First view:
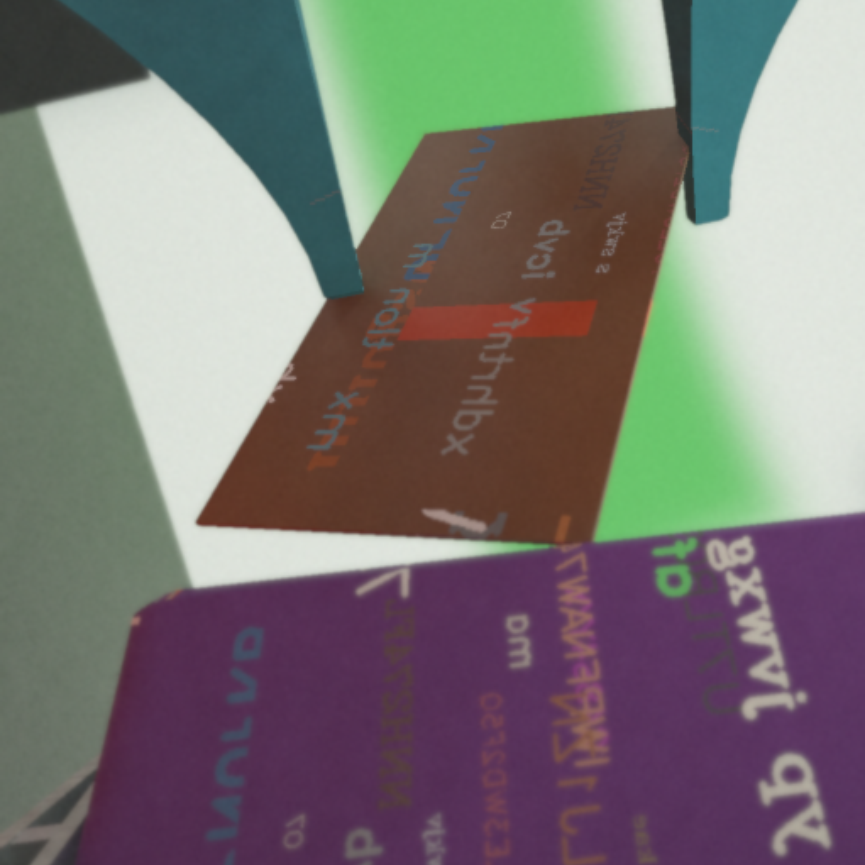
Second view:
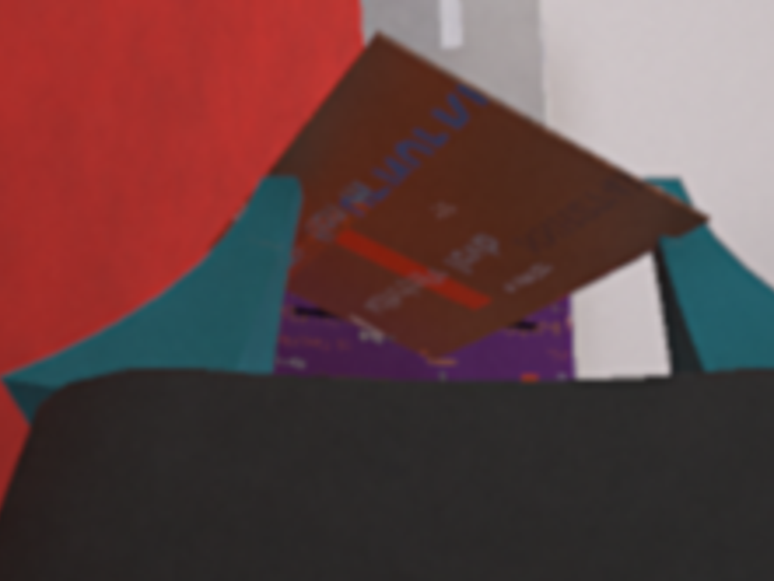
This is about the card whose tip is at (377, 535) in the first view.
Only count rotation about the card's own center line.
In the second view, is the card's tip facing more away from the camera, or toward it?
Away
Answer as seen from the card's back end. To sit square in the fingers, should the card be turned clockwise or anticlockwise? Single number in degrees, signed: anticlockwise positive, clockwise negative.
16
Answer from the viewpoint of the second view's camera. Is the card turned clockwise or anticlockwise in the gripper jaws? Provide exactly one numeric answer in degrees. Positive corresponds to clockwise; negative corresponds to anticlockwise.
16
